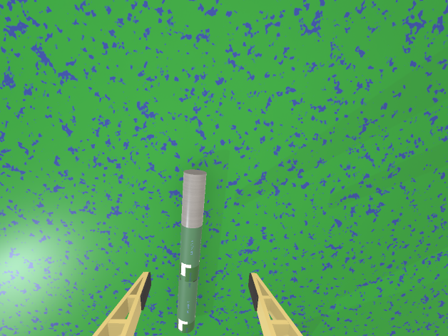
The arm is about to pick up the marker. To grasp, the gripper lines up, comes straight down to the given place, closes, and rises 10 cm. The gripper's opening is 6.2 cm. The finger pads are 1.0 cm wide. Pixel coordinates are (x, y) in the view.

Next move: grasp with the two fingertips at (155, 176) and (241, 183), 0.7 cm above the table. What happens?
It's held firmly, and lifts cleanly.
